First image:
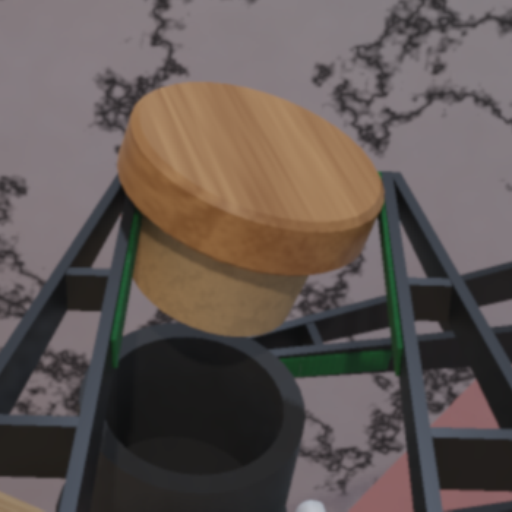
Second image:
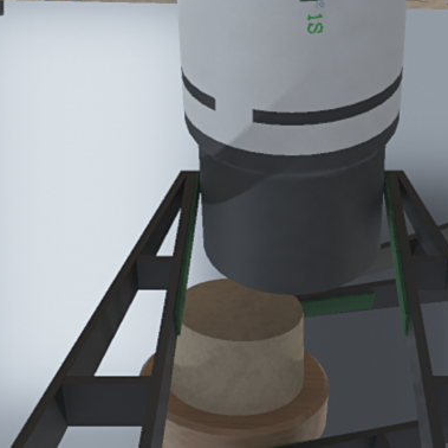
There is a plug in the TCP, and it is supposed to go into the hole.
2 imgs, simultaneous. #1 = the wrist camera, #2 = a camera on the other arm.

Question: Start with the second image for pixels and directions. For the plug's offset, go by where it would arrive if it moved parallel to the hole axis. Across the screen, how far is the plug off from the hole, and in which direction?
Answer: 10.6 mm to the left
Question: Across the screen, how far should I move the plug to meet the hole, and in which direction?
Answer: 10.6 mm to the right
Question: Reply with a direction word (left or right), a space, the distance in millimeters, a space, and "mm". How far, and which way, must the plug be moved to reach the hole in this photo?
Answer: right 10.6 mm
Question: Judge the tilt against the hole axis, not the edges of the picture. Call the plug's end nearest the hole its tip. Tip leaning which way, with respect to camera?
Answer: Away from the camera.
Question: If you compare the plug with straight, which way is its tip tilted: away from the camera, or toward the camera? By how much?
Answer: Away from the camera, 12 degrees
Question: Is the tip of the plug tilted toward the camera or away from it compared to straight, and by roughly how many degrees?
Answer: Away from the camera, 12°
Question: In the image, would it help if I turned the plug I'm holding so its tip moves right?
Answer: No
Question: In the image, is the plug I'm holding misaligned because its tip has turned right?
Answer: Yes
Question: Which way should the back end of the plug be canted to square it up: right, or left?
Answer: It should be canted right.
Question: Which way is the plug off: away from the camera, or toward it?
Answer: toward
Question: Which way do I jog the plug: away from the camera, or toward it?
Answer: away
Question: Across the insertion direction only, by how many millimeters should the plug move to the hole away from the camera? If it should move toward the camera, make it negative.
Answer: +3.3 mm
